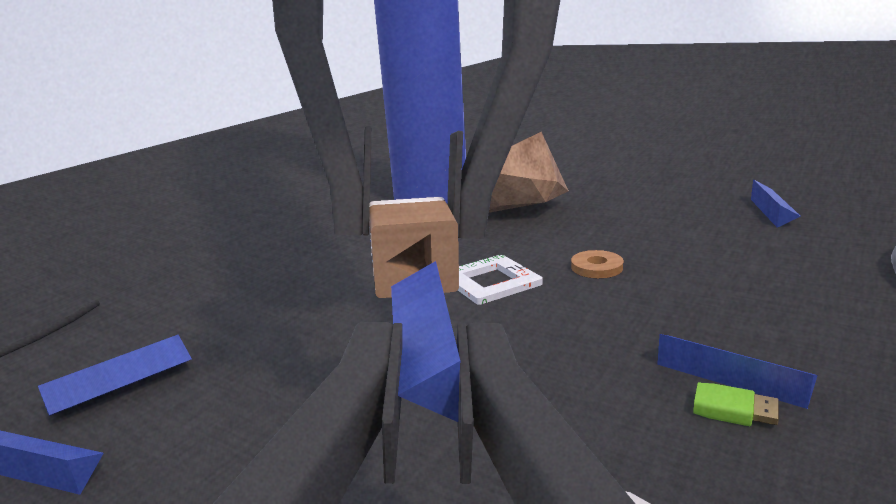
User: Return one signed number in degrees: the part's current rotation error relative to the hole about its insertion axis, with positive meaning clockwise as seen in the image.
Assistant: 2
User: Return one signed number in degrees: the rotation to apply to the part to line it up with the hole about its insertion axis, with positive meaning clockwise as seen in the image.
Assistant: -2
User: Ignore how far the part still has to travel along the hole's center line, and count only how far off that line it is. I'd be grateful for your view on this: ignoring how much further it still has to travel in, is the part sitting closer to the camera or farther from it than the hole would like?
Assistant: farther
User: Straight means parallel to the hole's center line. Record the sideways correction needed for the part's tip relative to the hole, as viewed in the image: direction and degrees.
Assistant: Left, 2°
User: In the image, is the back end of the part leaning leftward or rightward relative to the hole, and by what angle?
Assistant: Leftward, 2°
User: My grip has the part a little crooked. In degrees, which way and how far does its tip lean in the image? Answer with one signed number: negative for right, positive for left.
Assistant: -2°
